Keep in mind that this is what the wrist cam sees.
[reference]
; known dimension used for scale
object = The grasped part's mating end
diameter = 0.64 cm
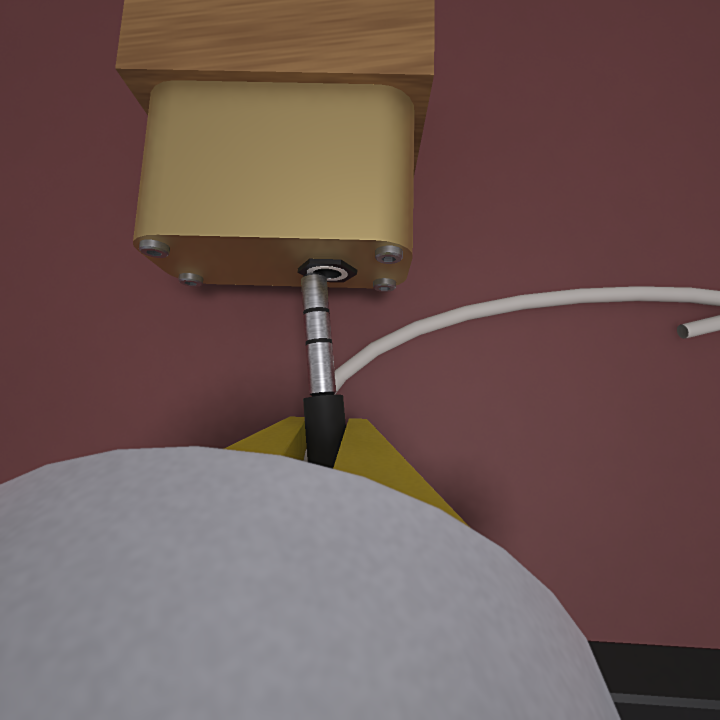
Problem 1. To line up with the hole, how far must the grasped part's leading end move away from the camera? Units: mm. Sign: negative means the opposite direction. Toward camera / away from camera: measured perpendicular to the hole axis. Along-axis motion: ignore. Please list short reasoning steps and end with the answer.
Leading end at (313, 275), hole at (327, 273)
Gap along the axis ≈ 0.4 mm
Pushed straight in, it lands at (313, 273)
Its miss has a component of 1.2 px further from the camera
Scale that way ≈ 1.41 px/mm
Offset = 1.2 / 1.41 = 0.9 mm
So: -0.9
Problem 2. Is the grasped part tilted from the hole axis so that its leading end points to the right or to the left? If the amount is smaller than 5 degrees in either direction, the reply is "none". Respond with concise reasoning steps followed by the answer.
Leading end at (313, 275)
30 mm back along its center line: (323, 397)
If it were straight, that would be at (307, 397)
The difference has a component of 15.7 px to the right
At about 4.27 px/mm, that's 15.7 / 4.27 = 3.7 mm
Its rear end leans asin(3.7 / 30) = 7° that way, so its leading end points to the left
So: Left
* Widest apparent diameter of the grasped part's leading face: 18 px
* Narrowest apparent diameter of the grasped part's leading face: 6 px
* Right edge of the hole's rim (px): (341, 274)
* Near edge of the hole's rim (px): (327, 268)
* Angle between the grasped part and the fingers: 59 degrees
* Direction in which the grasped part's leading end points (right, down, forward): [-0.09, -0.98, 0.15]
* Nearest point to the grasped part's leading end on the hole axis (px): (327, 275)
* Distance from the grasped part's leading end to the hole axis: 3.5 mm
